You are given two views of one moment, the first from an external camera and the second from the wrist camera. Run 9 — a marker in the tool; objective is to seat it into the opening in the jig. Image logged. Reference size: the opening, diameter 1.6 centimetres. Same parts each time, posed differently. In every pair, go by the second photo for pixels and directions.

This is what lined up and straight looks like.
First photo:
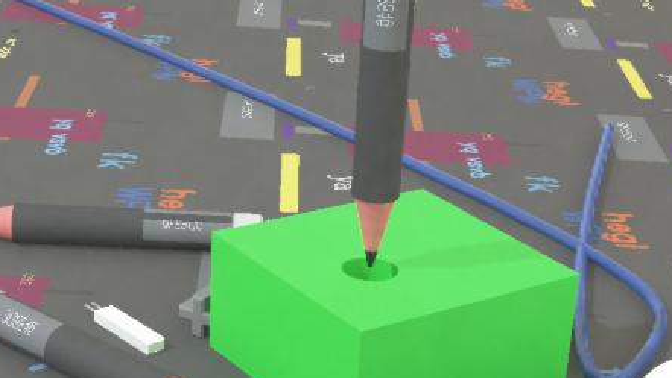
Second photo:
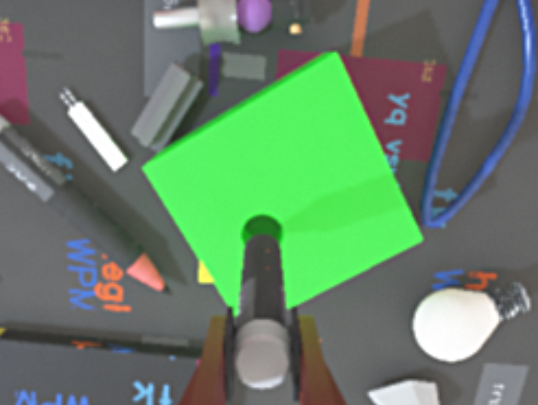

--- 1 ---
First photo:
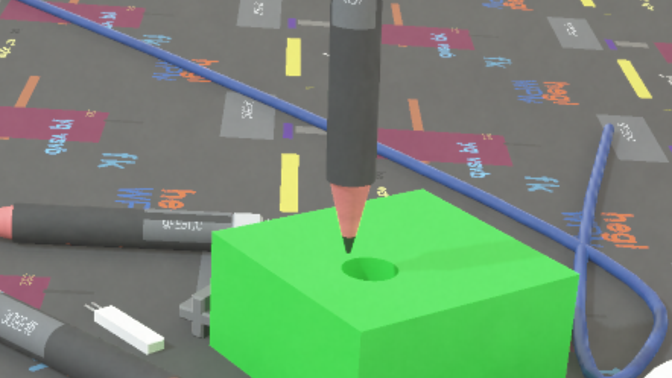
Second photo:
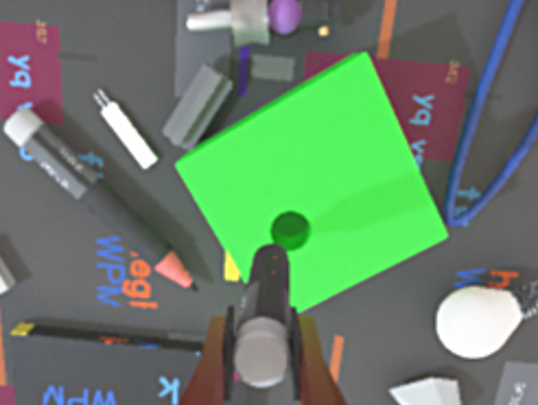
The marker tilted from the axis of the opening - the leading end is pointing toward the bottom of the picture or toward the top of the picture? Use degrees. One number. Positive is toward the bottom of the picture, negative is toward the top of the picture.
2

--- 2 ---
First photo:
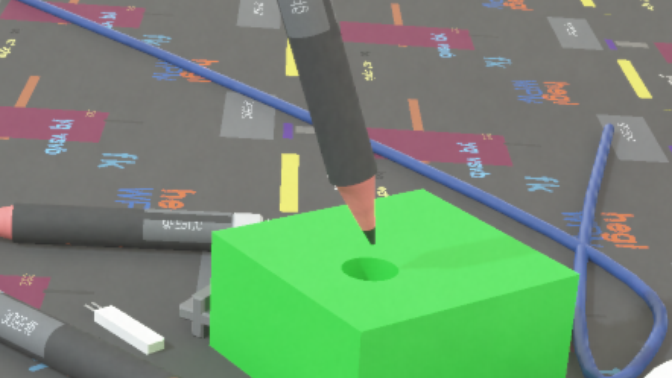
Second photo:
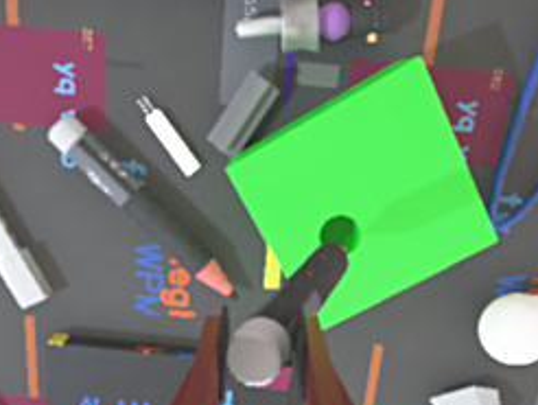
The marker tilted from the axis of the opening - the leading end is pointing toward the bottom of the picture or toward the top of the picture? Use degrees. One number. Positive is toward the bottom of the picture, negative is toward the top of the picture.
-1

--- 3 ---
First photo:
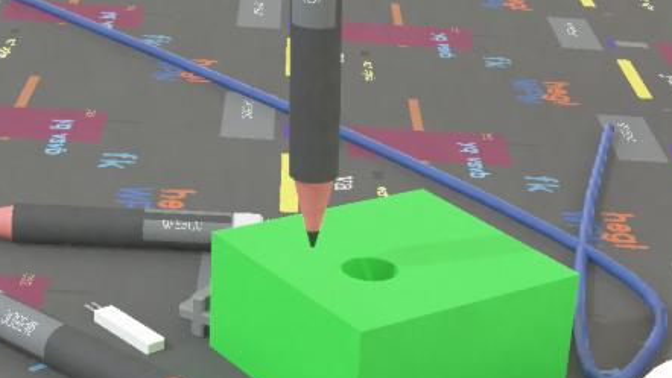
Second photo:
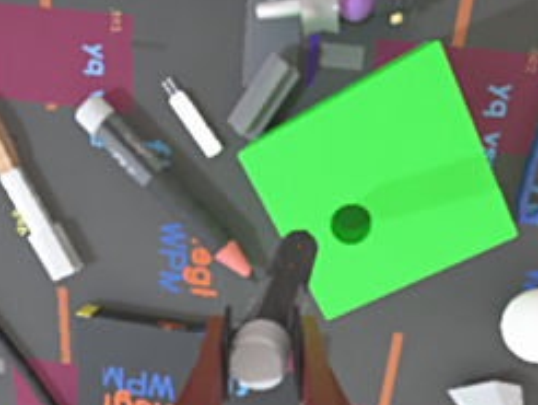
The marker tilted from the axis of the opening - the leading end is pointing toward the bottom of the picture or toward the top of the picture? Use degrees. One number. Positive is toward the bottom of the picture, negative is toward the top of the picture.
-2
